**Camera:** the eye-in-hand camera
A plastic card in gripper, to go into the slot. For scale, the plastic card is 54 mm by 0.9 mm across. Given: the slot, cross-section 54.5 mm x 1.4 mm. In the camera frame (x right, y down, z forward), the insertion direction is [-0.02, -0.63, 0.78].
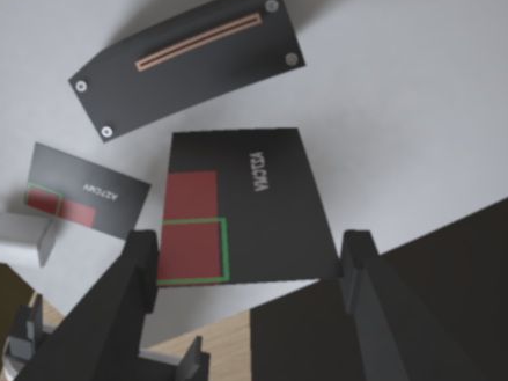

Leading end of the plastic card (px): [235, 129]
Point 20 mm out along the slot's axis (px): [192, 52]
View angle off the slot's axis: 13.4°
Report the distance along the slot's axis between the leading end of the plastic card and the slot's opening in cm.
Hard to tell when looking along the axis: probably 0.00 to 1.90 cm. A look from the side would help.
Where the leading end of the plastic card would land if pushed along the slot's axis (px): [235, 116]
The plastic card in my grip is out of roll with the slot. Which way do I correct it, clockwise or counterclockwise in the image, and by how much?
Counterclockwise, by 20.6°.
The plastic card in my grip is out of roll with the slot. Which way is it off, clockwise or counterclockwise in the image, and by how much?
Clockwise, by 20.6°.
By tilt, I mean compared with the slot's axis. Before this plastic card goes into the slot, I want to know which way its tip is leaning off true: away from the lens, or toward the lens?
Toward the lens
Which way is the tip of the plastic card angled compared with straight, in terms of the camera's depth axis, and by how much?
Toward the camera, 5.3°
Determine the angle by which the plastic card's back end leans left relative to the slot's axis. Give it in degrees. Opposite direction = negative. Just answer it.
-4.4
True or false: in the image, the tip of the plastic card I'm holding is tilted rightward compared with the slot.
False
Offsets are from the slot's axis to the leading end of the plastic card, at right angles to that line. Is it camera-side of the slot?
No.
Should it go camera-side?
Yes.
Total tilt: 6.8°
